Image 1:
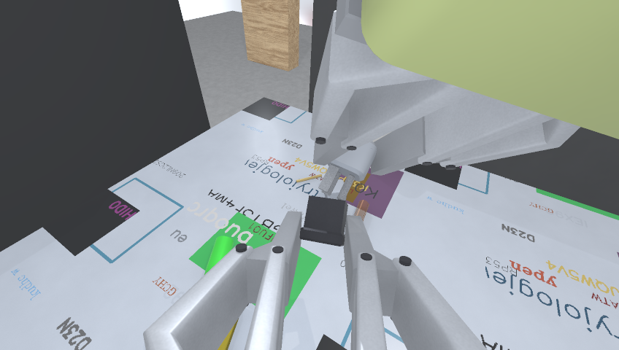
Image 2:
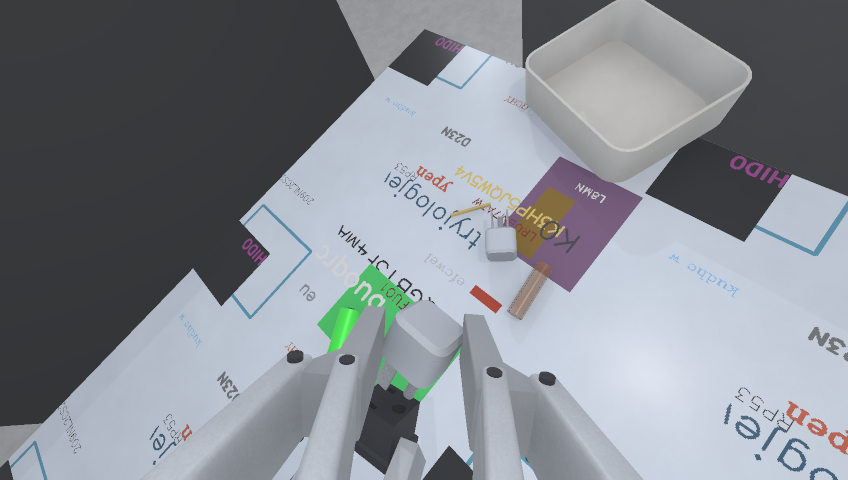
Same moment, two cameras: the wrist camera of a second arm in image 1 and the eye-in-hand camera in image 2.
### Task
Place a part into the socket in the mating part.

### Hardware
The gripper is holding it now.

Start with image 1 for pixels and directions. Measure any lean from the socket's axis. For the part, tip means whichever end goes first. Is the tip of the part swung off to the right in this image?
No.
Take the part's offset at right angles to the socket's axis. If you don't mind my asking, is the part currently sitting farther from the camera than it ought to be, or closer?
farther
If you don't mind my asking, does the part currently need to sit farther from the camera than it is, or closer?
closer
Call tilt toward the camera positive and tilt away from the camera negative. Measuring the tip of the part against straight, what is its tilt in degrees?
-3°
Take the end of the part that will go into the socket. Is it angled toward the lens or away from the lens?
Away from the lens
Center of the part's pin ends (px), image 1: (331, 195)
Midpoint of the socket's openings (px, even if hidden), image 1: (329, 200)
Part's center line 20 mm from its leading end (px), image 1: (345, 167)
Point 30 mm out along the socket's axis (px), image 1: (336, 153)
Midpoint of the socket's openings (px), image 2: (388, 401)
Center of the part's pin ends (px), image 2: (398, 385)
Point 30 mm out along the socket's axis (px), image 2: (397, 341)
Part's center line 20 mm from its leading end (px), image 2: (415, 355)
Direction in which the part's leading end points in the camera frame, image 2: [-0.39, 0.82, 0.42]
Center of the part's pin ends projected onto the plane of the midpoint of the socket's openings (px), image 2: (397, 393)
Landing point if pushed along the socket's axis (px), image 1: (330, 202)
